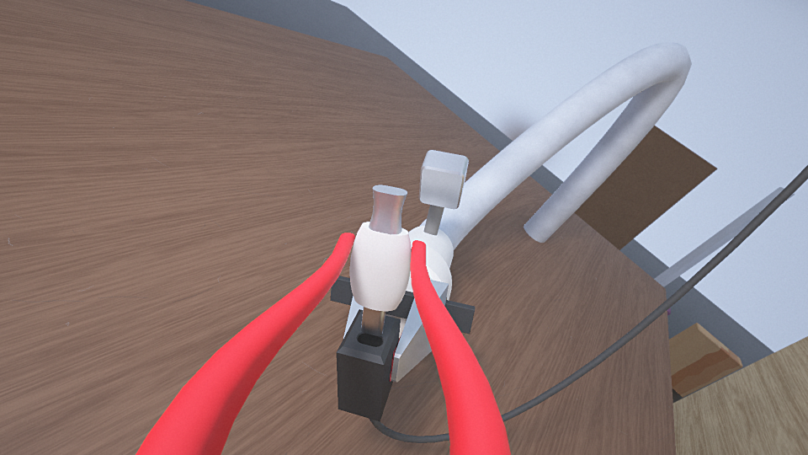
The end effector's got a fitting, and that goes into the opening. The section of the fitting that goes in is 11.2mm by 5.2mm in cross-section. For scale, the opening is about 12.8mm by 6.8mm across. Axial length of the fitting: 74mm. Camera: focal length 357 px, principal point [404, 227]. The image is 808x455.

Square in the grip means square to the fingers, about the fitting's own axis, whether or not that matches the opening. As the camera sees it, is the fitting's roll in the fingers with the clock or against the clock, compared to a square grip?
with the clock

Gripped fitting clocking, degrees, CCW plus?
-8°

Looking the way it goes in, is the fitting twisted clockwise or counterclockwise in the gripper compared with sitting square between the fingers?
It's twisted clockwise in the gripper.

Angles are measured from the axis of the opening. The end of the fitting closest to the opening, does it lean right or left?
It leans left.

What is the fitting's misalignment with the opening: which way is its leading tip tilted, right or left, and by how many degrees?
Left, 4 degrees

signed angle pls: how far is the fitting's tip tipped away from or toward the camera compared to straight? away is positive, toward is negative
-6°

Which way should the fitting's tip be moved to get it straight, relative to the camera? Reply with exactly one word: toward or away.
away

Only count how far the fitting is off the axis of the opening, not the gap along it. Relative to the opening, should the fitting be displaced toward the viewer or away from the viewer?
Toward the viewer

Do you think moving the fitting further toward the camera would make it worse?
No

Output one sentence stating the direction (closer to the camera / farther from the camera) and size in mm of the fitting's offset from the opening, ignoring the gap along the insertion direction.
The fitting is 2.3 mm farther from the camera.
